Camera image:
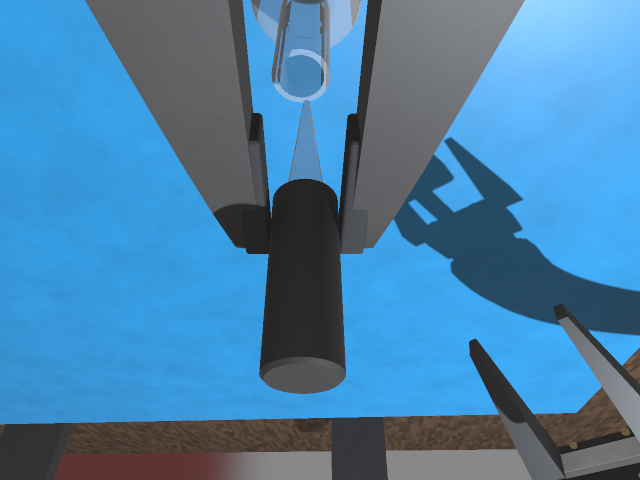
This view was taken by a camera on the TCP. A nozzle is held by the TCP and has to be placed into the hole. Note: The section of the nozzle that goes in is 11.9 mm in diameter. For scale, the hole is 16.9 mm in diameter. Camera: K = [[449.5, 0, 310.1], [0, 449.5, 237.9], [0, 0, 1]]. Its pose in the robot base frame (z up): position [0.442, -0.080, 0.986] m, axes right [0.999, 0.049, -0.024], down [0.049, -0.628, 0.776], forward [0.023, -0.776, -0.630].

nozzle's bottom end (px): [306, 102]
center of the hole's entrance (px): [300, 77]
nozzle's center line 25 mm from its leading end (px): [306, 147]
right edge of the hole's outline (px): [324, 78]
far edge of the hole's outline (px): [299, 97]
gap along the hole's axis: 8.0 mm
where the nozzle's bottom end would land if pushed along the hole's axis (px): [307, 90]
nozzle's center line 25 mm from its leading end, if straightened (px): [304, 147]
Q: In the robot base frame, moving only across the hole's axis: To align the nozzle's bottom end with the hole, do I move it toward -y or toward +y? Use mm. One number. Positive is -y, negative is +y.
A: -5.2
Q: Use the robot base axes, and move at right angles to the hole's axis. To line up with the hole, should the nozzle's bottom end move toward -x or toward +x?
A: -x
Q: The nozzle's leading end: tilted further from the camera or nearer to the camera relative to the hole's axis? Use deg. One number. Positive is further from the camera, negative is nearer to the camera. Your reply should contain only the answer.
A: 0
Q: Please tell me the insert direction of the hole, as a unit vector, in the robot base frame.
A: [0.00, 0.00, -1.00]
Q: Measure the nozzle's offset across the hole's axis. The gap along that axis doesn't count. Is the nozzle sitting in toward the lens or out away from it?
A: out
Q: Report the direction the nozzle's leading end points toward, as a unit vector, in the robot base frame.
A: [-0.02, 0.00, -1.00]
